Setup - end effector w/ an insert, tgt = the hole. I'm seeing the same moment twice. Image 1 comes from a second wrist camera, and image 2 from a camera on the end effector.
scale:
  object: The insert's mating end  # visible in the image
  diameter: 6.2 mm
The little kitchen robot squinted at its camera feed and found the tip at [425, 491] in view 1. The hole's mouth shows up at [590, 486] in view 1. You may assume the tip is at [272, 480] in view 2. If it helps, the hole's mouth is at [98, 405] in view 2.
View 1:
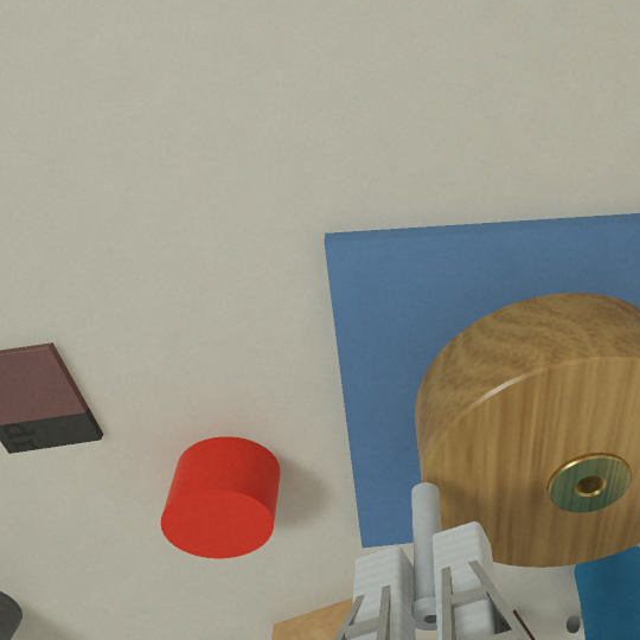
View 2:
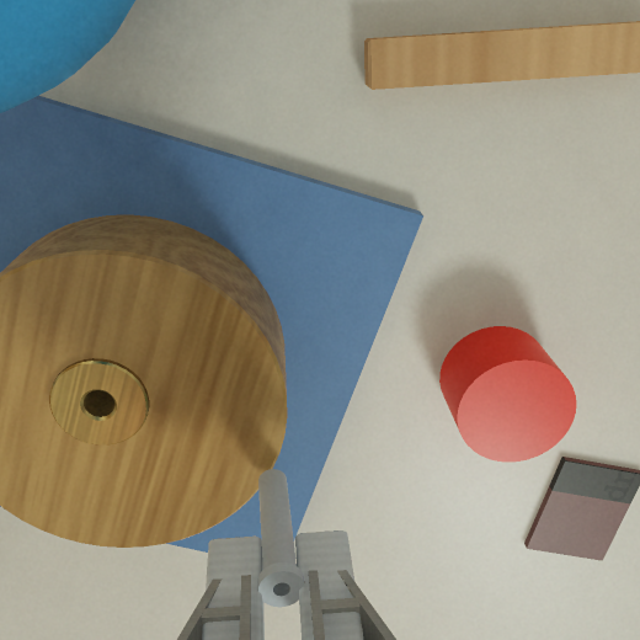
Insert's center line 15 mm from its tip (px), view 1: [428, 551]
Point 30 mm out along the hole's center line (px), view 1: [637, 607]
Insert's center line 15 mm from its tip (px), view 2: [276, 531]
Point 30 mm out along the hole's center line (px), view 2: [54, 504]
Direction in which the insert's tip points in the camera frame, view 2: [-0.08, -0.35, 0.93]
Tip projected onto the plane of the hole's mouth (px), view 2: [272, 474]
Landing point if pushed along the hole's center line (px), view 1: [424, 484]

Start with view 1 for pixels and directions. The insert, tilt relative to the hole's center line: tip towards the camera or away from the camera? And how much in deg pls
0.2 degrees towards

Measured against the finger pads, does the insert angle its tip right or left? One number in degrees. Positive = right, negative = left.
2.1

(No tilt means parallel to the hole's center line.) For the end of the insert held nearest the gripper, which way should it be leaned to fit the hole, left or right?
right

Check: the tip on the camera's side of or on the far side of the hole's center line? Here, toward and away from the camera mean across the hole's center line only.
Camera's side

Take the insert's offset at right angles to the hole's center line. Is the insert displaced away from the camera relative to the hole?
No

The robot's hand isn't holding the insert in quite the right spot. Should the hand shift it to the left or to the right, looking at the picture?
It should shift it to the right.

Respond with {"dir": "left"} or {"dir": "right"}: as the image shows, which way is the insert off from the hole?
{"dir": "left"}

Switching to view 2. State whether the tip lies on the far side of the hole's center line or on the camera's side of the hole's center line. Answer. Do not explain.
Far side

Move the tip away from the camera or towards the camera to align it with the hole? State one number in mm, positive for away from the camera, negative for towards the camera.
-10.3
